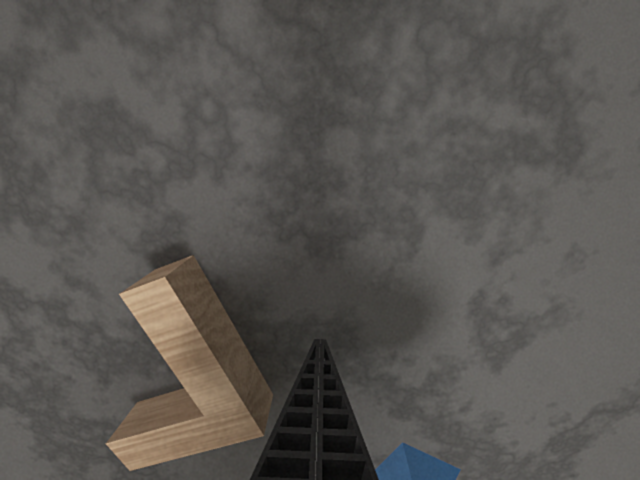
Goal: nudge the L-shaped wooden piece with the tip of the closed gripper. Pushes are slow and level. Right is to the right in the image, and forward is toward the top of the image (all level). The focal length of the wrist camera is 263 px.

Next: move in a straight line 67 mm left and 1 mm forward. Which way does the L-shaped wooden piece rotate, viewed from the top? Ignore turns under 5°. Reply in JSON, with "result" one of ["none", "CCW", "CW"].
{"result": "CCW"}

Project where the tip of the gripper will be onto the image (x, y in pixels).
(187, 340)

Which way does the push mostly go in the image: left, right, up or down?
left

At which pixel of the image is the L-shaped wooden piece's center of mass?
(196, 381)

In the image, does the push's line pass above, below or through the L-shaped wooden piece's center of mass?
Above it

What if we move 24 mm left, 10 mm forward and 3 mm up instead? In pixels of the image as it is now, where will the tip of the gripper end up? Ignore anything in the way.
(269, 329)
